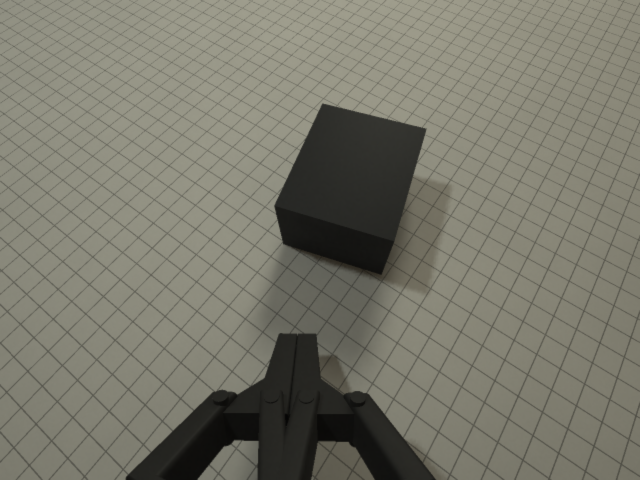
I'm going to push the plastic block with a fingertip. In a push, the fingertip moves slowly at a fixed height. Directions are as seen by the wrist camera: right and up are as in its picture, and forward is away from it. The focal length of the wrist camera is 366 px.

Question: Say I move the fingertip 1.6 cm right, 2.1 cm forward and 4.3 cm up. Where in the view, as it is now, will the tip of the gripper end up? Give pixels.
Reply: (336, 234)

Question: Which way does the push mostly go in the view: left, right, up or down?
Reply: up

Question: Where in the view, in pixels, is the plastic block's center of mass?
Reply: (351, 188)

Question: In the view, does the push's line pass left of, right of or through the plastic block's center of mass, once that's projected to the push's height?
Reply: Through it

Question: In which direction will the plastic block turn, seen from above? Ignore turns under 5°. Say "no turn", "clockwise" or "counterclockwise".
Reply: no turn
